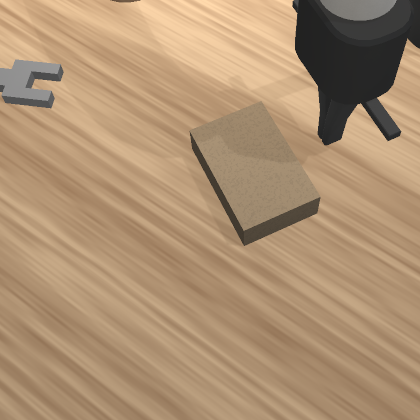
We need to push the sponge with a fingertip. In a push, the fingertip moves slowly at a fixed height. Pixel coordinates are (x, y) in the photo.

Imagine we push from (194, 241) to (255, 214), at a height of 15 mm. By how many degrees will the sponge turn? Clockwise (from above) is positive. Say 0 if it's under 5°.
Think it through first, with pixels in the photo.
In the photo, it goes mostly right.
The center of mass is at (252, 171).
The push's line passes below the center of mass.
Pushing right, below the center of mass, turns it counterclockwise.
Answer: -17
